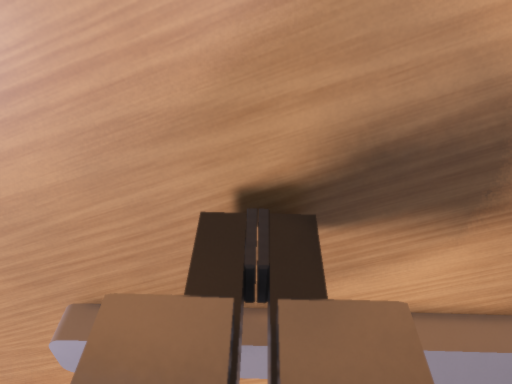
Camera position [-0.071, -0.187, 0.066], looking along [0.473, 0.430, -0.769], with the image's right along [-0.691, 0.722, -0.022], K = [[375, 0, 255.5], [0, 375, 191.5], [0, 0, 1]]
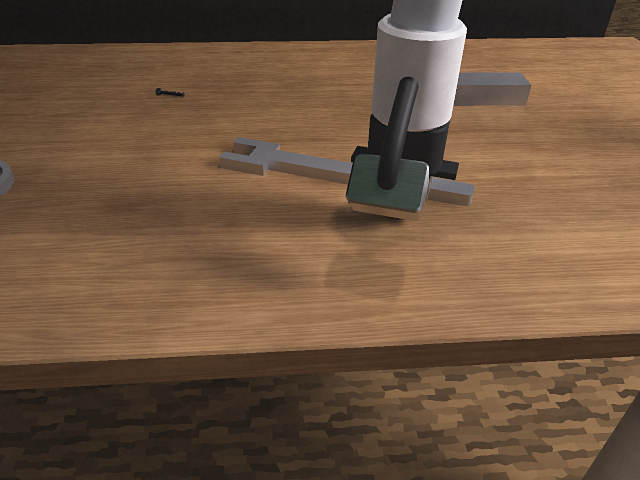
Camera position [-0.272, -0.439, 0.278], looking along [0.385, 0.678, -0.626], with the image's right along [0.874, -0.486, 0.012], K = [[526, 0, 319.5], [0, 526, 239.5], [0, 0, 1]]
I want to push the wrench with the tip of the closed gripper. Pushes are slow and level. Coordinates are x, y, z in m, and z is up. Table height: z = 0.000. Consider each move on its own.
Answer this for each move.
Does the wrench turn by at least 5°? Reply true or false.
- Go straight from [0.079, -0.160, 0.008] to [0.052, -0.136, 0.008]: false
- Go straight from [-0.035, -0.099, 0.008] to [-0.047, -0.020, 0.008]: false
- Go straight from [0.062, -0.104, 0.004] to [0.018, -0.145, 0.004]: true
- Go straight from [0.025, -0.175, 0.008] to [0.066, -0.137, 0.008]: true
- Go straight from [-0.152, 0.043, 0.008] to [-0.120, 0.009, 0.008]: false
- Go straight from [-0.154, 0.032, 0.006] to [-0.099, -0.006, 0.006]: false
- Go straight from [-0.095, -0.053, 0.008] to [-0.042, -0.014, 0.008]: true
